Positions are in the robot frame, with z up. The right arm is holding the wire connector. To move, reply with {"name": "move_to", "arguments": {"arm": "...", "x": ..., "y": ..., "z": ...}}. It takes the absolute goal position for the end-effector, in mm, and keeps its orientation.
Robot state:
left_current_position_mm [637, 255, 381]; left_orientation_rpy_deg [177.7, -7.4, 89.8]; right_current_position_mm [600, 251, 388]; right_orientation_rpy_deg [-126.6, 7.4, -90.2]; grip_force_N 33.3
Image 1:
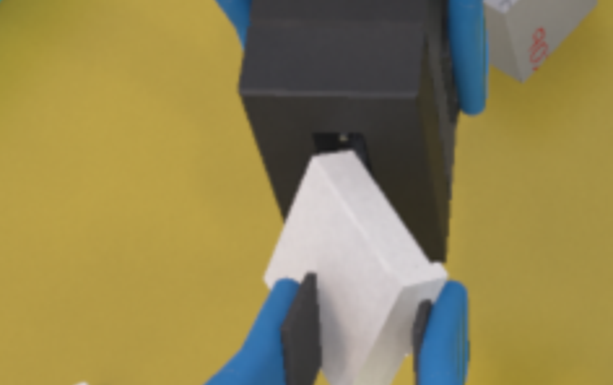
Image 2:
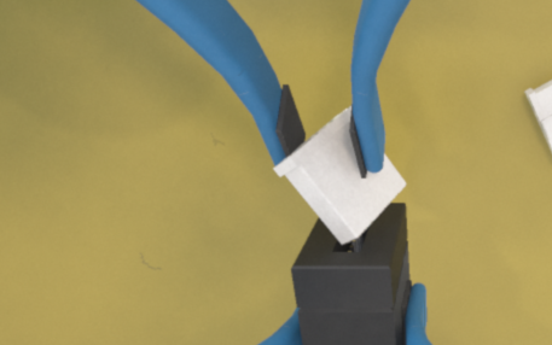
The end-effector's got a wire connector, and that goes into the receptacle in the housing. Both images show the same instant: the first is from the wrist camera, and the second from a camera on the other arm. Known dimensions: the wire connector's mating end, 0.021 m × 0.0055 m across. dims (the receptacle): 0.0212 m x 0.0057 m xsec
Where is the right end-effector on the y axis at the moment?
251
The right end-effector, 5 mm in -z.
{"name": "move_to", "arguments": {"arm": "right", "x": 600, "y": 251, "z": 383}}
